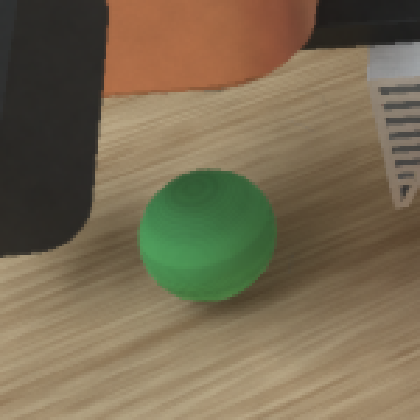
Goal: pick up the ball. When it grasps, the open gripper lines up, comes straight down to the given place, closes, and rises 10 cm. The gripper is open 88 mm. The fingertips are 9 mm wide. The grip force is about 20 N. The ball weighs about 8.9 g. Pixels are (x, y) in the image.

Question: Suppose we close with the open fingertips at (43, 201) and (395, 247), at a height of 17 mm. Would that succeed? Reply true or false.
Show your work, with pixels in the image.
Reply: Way in: clear.
The fingers overlap it by 13 mm from their tips.
Width at the pads: 29 mm
Once gripped, the pads press on it about 10° from head-on.
Weight: about 8.9 g
Center of mass: (209, 234), 2 mm horizontally from the middle of where it's gripped
The pads can hold that.
Answer: true
